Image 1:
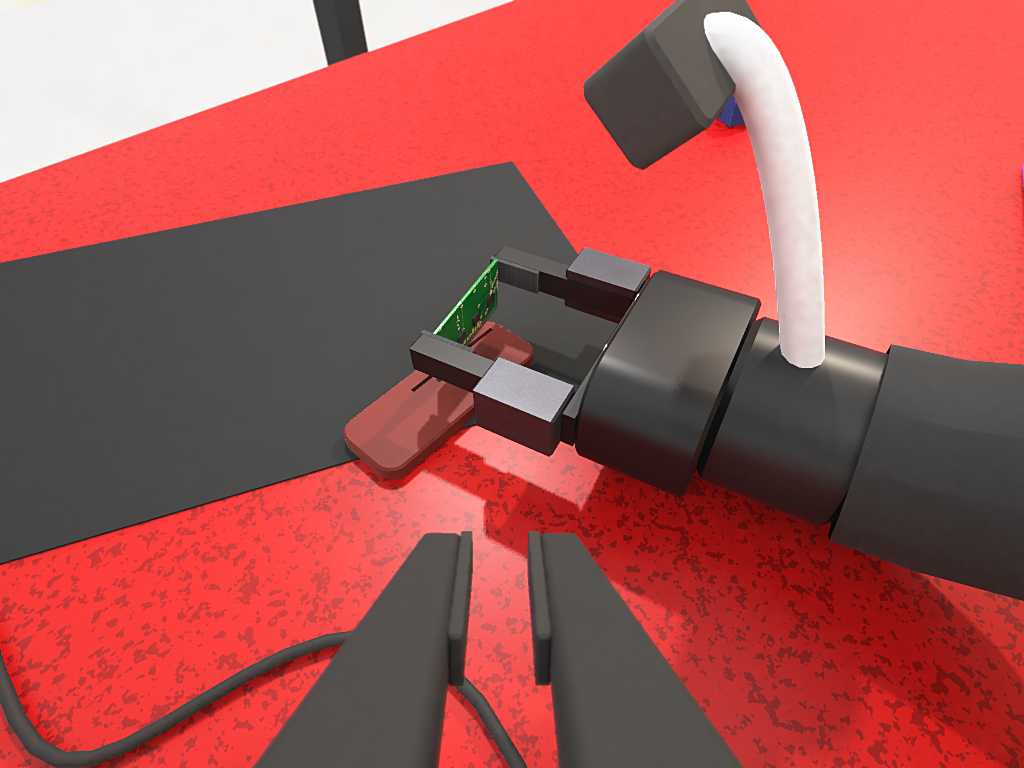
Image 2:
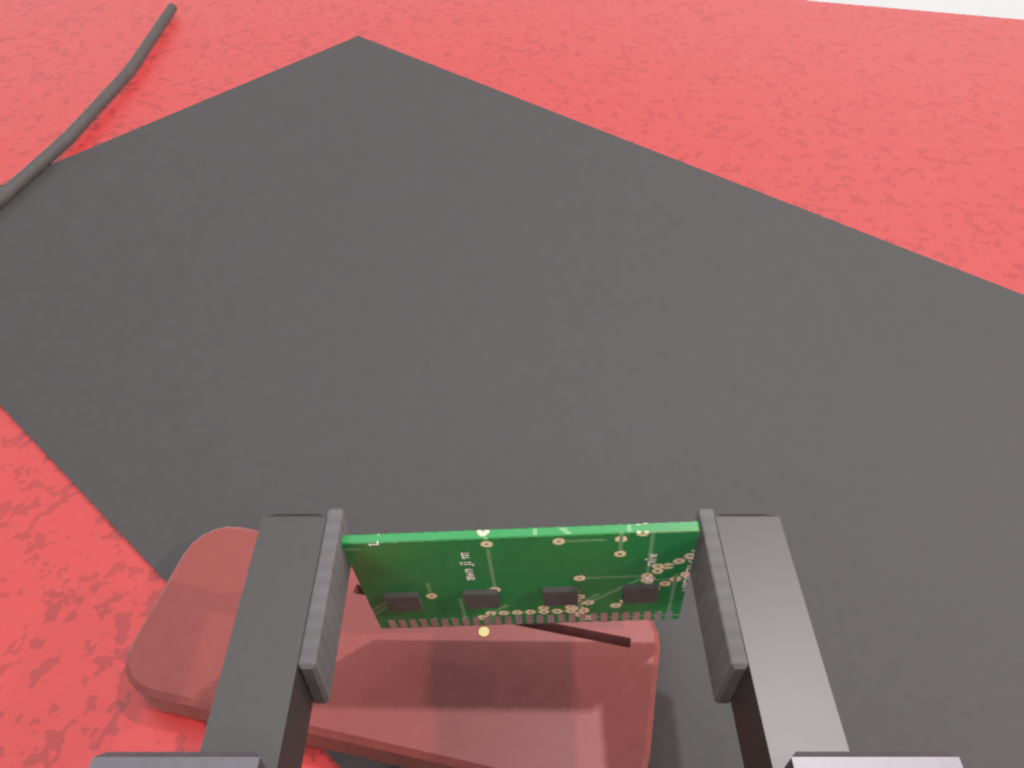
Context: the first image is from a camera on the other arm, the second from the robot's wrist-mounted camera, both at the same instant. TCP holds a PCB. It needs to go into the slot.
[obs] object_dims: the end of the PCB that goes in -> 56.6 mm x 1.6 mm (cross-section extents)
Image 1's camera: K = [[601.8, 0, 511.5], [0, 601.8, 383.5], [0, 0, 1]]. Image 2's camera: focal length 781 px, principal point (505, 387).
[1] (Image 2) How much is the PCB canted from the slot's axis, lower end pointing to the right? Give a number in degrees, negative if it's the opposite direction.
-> +3.4
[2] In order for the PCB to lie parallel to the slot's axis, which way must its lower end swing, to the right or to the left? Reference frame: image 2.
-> Left
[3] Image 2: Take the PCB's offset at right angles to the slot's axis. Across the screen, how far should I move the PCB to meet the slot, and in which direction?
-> 7.8 mm to the left
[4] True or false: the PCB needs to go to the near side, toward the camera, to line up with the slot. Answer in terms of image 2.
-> False
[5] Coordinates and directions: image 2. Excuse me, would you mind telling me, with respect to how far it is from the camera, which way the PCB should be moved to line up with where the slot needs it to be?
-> Farther from the camera
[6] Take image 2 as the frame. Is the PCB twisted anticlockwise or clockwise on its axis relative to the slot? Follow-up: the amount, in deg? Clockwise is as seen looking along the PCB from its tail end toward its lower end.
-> Anticlockwise, 12.5°
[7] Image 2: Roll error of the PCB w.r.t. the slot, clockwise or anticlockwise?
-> Anticlockwise
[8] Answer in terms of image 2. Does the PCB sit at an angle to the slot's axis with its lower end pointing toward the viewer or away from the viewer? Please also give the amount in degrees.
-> Away, 3.9°
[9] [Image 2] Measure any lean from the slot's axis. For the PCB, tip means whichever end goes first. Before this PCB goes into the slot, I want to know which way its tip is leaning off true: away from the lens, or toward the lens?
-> Away from the lens
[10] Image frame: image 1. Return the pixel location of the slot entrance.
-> (453, 358)
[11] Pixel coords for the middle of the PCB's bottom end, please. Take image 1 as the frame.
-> (468, 342)
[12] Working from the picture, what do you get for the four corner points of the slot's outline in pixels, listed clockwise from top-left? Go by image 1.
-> (411, 389), (489, 328), (492, 330), (414, 391)
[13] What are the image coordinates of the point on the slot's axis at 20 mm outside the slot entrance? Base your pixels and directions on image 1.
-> (450, 330)
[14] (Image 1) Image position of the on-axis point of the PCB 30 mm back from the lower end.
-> (466, 301)
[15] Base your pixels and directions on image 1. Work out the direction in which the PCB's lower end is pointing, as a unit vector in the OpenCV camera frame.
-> [-0.02, 0.59, 0.81]
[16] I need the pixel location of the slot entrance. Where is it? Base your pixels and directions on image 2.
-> (488, 614)
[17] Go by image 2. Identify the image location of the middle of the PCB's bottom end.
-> (528, 620)
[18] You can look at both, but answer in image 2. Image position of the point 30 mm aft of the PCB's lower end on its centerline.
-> (519, 543)
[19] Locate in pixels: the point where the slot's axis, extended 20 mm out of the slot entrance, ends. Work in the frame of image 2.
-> (485, 562)
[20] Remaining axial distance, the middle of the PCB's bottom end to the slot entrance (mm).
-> 6.6 mm
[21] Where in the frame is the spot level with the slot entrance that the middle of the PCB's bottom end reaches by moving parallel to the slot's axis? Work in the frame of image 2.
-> (528, 636)
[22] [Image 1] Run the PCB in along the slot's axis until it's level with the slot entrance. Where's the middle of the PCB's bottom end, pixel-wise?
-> (469, 351)
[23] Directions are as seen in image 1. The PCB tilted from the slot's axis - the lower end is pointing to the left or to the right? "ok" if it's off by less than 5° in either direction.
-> ok
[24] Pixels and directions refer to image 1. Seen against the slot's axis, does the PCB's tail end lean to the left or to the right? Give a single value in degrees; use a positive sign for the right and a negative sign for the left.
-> +1.2
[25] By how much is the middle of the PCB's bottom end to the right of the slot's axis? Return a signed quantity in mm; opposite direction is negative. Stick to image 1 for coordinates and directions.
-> +8.4
